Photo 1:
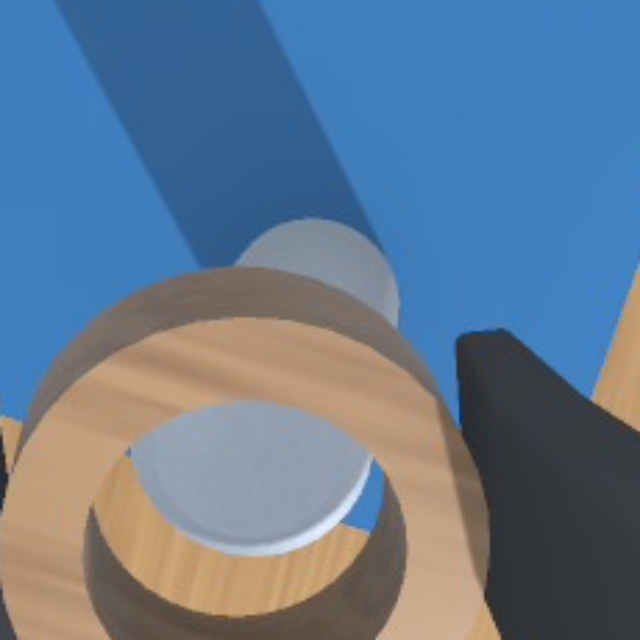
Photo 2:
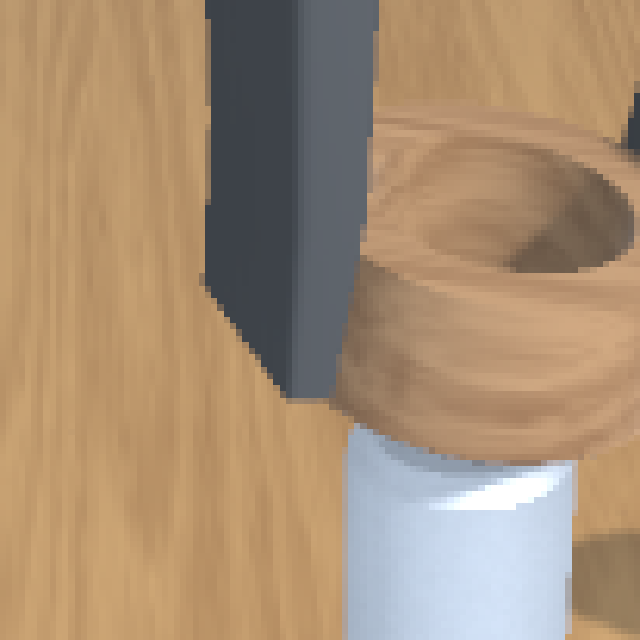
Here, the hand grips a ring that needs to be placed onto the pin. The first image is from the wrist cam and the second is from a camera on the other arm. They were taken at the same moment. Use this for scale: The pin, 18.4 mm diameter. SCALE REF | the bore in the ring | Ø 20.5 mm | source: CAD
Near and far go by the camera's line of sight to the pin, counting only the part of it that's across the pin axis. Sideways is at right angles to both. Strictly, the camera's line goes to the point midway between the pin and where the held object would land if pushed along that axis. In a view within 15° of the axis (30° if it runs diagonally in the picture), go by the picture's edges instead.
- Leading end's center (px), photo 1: [237, 482]
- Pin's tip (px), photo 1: [247, 445]
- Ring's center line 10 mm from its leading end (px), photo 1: [243, 534]
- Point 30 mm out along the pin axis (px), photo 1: [190, 568]
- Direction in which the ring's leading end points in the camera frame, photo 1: [-0.06, -0.34, 0.94]
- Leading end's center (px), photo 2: [469, 353]
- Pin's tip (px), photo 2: [461, 427]
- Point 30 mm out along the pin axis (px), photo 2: [471, 84]
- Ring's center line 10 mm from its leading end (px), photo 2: [494, 243]
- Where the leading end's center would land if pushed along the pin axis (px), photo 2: [466, 432]
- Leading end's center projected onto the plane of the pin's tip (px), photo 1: [249, 456]

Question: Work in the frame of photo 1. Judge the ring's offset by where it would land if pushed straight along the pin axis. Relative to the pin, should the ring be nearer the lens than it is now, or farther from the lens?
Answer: Nearer

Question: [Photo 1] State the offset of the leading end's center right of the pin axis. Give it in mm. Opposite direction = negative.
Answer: 0.5

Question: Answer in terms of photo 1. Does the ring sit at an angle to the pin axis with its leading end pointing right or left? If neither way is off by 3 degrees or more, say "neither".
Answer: Left
